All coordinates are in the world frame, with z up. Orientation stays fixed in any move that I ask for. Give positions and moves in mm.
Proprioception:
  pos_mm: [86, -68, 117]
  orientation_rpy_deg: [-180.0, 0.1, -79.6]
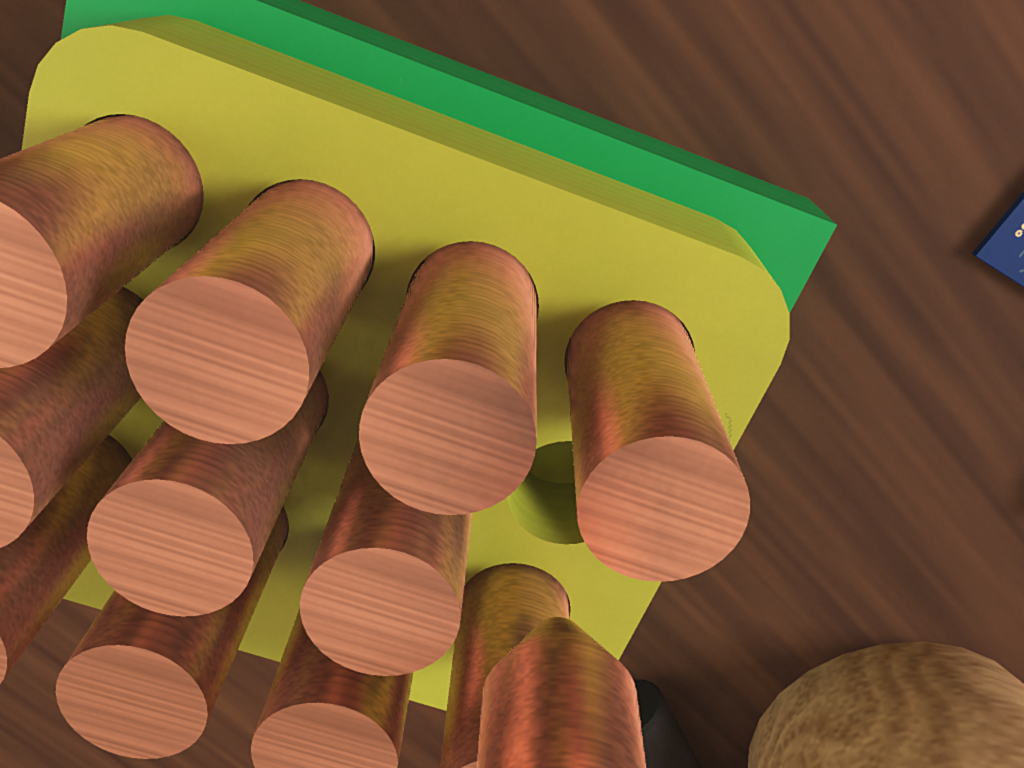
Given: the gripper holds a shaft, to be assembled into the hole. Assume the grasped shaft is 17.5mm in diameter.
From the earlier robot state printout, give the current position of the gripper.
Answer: [86, -68, 117]
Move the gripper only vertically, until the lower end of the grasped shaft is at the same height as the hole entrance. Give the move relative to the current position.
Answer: [0, 0, -28]
